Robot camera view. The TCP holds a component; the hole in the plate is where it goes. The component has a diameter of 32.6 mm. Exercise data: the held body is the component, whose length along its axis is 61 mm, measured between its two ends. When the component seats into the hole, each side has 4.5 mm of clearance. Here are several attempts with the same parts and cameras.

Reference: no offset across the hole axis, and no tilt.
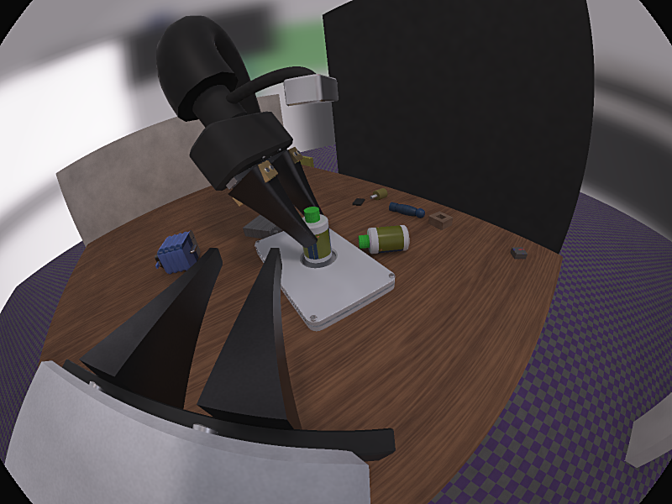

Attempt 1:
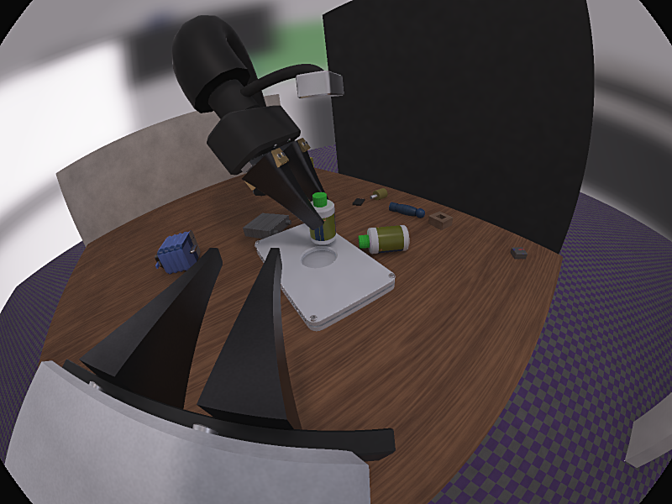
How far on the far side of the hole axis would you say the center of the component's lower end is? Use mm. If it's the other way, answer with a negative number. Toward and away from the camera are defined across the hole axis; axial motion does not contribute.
29.2
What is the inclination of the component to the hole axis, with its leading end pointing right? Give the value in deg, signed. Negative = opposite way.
-2
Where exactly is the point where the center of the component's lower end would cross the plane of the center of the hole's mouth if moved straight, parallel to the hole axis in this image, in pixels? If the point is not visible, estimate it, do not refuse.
(324, 242)

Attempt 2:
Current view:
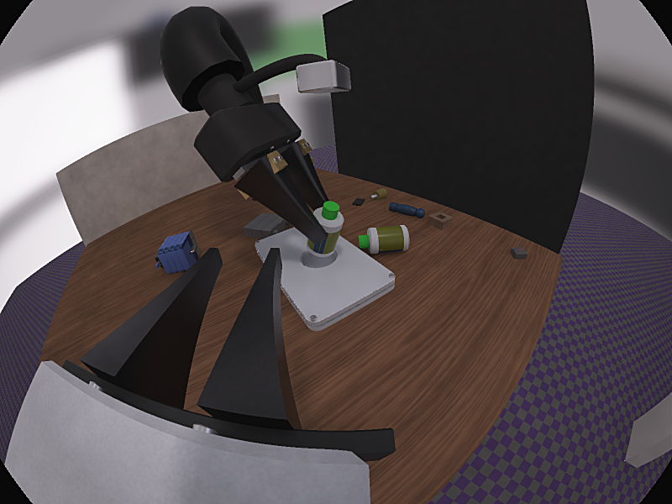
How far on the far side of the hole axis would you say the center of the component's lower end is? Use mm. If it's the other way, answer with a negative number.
-1.3
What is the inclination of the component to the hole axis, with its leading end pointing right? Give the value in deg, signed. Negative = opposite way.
-16
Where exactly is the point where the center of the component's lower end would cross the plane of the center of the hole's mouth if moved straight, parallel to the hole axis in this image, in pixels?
(321, 256)

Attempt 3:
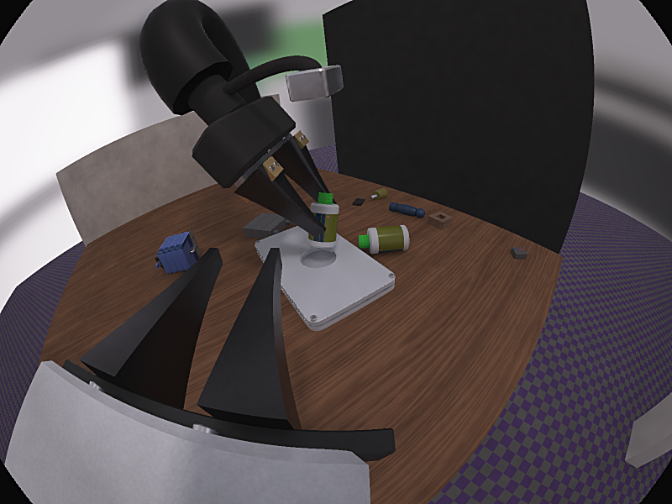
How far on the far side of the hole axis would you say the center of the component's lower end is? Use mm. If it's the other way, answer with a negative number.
3.9
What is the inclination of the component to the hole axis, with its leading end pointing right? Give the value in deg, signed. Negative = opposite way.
-13
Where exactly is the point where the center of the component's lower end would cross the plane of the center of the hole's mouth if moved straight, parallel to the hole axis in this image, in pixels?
(322, 253)

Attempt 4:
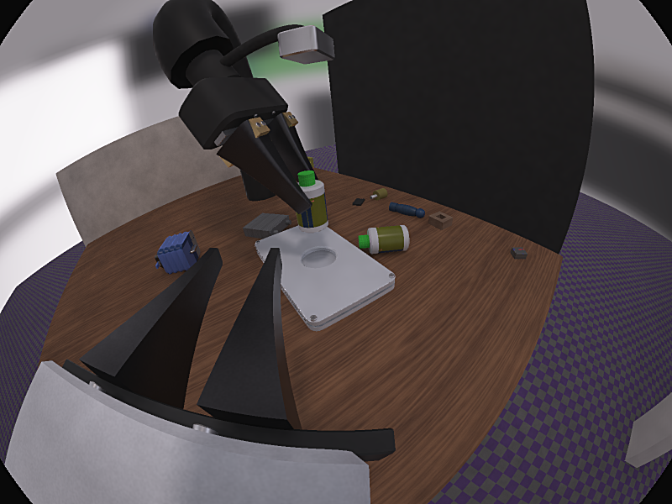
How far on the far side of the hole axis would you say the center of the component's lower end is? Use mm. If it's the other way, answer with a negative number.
-3.3
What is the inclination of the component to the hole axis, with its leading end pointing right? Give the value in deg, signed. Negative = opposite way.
0
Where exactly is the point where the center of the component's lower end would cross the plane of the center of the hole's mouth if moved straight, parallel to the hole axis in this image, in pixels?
(318, 257)

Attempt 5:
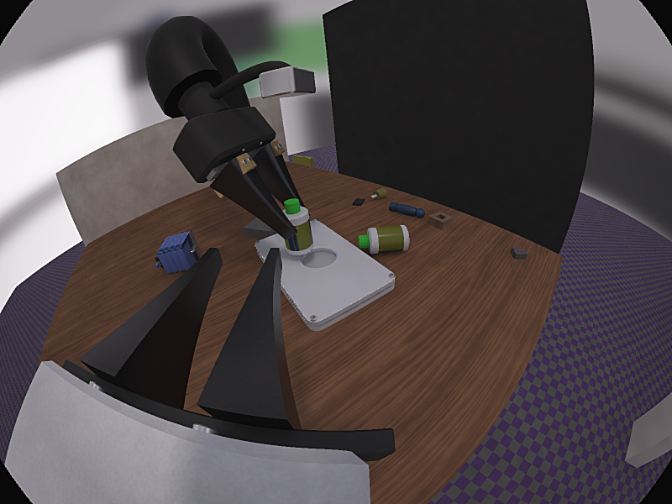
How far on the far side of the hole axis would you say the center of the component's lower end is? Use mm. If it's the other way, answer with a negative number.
7.7
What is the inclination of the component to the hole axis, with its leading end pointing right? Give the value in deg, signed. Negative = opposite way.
0
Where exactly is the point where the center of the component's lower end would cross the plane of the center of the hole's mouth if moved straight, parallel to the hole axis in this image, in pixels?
(301, 255)

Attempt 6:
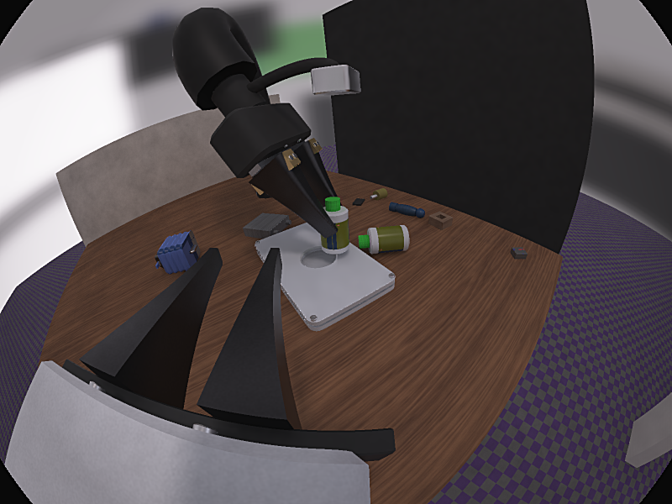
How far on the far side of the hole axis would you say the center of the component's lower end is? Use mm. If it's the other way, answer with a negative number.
1.1
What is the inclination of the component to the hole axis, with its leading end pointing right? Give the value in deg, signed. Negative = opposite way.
-2
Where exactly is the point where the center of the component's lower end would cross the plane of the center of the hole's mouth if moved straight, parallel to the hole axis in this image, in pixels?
(336, 253)
